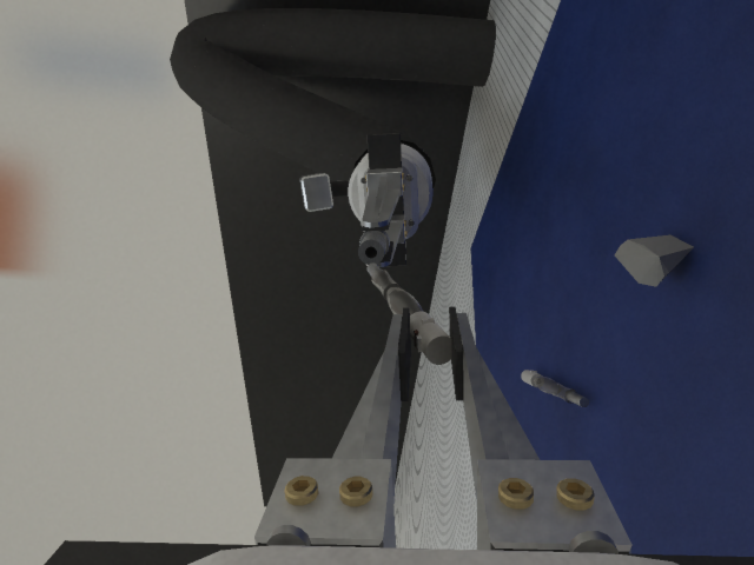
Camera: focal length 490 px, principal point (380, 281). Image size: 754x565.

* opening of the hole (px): (371, 252)
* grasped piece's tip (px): (372, 268)
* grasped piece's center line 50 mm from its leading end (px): (401, 303)
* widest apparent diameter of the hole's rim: 12 px
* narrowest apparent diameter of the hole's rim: 11 px
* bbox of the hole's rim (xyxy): [365, 246, 377, 258]
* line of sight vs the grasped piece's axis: 20 deg
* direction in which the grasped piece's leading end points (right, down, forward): [-0.23, -0.29, 0.93]
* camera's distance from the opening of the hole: 25.7 cm
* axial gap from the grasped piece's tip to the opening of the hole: 29.8 mm
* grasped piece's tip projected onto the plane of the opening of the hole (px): (378, 252)

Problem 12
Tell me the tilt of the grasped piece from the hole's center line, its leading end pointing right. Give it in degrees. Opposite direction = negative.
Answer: -17

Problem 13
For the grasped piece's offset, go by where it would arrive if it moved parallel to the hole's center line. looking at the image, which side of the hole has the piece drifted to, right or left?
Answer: right

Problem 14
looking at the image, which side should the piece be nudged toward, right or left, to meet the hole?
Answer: left

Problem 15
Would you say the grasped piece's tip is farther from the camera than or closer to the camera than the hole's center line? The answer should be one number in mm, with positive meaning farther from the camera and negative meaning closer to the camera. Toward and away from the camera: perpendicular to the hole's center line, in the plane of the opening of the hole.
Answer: -1.5

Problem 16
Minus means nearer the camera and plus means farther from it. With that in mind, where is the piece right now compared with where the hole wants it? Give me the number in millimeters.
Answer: -1.5 mm

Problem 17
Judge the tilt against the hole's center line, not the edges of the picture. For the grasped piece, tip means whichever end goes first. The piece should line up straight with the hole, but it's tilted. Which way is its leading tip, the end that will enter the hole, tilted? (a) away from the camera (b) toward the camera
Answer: a

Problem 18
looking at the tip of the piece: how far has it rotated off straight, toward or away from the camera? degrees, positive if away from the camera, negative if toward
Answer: +7°
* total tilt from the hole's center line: 18 deg
